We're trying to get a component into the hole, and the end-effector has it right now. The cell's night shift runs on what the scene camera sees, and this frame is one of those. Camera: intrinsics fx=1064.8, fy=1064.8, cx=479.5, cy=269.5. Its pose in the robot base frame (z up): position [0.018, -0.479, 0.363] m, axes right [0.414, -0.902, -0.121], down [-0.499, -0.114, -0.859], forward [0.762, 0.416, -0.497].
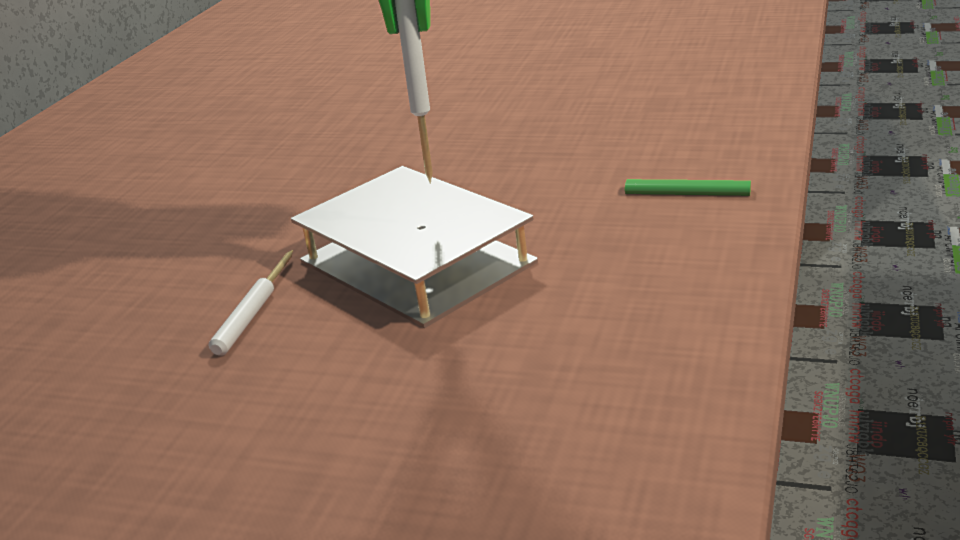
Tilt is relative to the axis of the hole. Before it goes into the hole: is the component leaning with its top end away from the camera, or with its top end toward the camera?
away
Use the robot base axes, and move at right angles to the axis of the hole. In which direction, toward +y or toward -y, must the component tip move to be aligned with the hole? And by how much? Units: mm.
+y, 5.3 mm
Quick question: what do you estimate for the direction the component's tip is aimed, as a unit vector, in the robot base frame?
[-0.14, -0.06, -0.99]
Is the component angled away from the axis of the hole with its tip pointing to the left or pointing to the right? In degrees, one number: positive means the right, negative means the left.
-1.3
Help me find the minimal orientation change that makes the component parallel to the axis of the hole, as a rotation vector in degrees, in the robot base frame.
[3, -8, 0]
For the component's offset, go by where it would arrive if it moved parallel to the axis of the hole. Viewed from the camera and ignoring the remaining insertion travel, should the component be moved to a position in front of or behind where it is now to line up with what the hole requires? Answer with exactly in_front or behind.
in_front
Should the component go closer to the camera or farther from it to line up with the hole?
Closer
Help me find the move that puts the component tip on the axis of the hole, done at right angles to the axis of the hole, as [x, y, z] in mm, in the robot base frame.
[-7.3, 5.3, 0.0]
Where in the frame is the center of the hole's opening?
(421,227)
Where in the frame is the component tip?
(430,183)
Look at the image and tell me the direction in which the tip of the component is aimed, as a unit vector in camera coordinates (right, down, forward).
[0.11, 0.93, 0.36]
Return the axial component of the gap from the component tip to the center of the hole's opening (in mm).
22.4 mm
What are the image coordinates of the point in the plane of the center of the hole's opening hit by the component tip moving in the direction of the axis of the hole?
(436,222)
